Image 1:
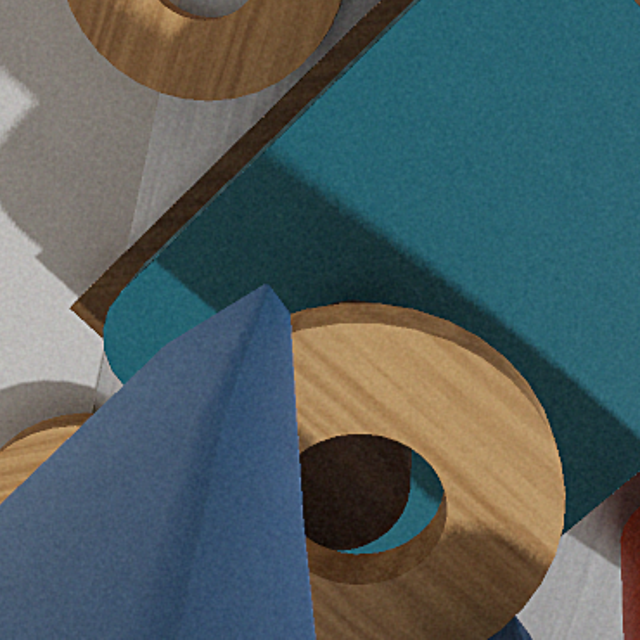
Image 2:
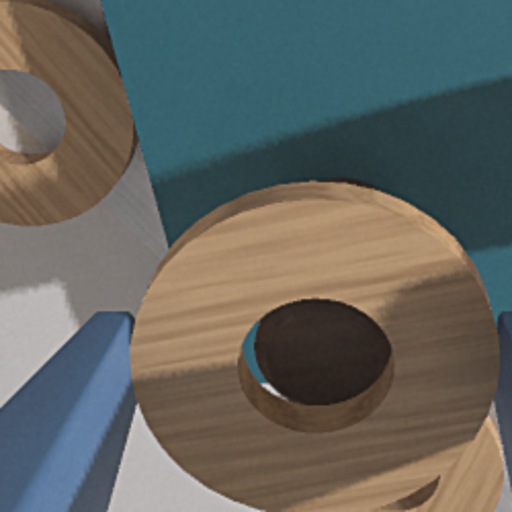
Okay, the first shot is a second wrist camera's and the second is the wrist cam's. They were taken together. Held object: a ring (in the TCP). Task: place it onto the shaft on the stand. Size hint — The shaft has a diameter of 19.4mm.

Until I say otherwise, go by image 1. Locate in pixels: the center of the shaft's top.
(330, 490)
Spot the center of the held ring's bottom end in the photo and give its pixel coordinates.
(360, 482)
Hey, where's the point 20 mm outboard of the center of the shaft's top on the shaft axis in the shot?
(310, 603)
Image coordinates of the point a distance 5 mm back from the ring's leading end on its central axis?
(359, 510)
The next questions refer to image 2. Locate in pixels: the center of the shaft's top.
(322, 359)
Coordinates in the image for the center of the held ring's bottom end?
(317, 342)
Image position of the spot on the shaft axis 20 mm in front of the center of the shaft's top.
(303, 471)
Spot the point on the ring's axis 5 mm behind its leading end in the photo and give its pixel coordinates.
(316, 366)
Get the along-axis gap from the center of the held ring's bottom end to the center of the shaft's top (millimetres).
3
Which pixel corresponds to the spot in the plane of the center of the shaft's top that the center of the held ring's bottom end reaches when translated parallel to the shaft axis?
(319, 328)
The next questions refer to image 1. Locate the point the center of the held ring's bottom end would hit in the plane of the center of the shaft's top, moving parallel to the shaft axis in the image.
(362, 469)
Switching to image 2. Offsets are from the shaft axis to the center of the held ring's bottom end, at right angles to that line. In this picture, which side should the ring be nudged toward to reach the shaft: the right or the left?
It should be nudged toward the right.
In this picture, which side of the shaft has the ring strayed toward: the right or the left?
It has strayed toward the left.
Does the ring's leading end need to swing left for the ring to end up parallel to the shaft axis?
no
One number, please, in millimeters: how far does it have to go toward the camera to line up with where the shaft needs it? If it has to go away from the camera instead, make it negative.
-5 mm
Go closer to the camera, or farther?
Farther.
